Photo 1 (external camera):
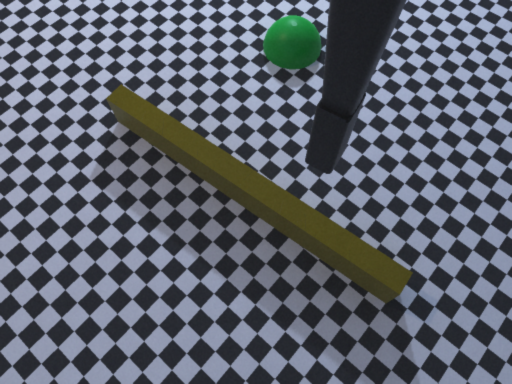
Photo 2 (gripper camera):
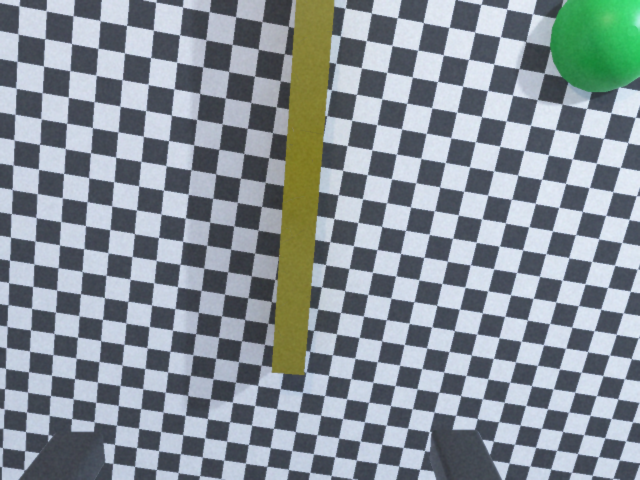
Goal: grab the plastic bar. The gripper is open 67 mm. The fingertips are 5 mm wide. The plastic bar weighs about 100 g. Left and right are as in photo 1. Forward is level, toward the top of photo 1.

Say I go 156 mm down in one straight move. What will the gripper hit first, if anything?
Nothing
